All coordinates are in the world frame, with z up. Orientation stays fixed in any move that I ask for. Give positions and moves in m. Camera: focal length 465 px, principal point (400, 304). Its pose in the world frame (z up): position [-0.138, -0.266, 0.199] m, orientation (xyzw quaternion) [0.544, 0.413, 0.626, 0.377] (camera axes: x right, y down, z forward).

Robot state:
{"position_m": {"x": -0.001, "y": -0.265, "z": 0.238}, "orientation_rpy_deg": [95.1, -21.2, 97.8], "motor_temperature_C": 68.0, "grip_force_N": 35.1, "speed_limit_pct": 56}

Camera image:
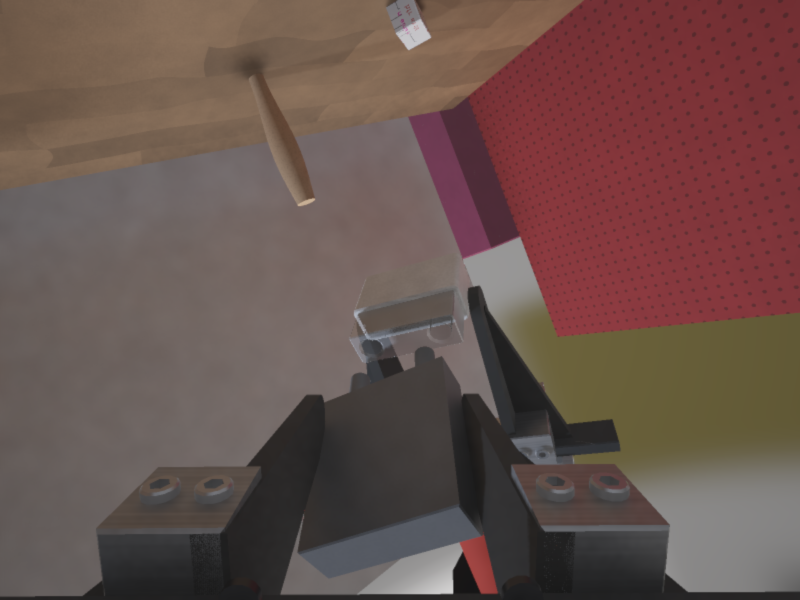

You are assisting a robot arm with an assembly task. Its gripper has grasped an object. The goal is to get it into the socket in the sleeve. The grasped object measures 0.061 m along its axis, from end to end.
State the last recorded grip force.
35.1 N
